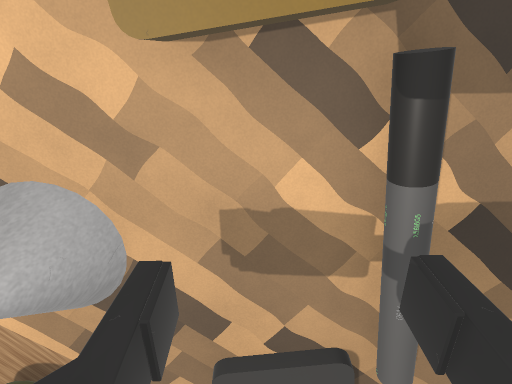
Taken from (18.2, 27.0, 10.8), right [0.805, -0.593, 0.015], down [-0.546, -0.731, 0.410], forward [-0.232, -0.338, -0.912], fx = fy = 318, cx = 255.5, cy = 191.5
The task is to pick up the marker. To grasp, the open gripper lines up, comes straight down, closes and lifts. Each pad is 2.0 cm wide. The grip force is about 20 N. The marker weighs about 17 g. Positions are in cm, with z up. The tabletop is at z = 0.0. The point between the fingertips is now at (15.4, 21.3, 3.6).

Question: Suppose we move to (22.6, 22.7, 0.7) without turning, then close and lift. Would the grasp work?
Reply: Yes.
